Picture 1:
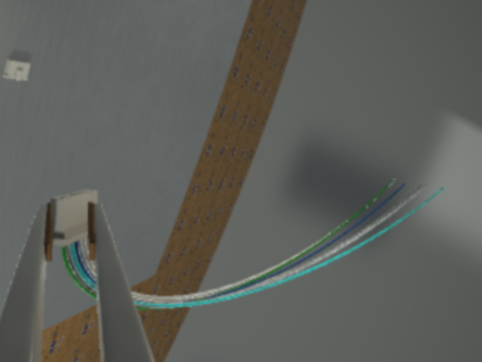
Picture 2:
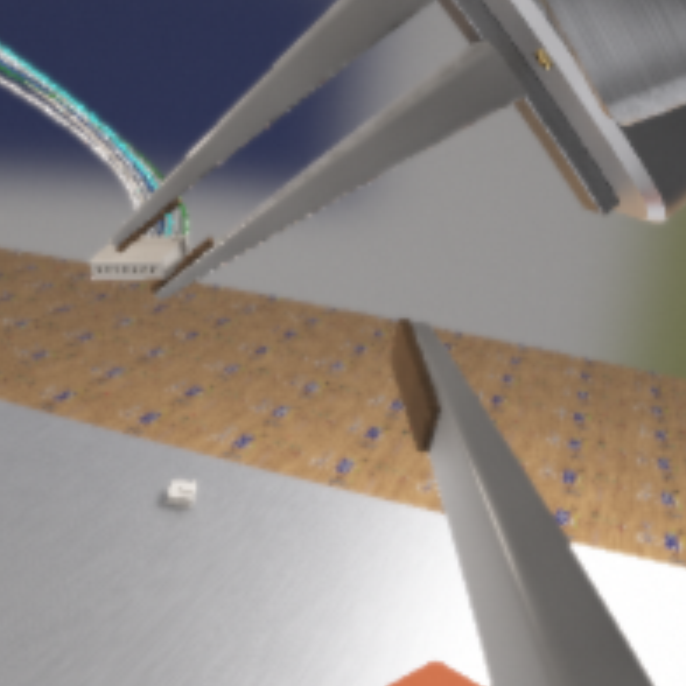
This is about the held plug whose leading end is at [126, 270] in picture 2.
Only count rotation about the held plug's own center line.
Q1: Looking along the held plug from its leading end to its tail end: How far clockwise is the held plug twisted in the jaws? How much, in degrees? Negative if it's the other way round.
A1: 31
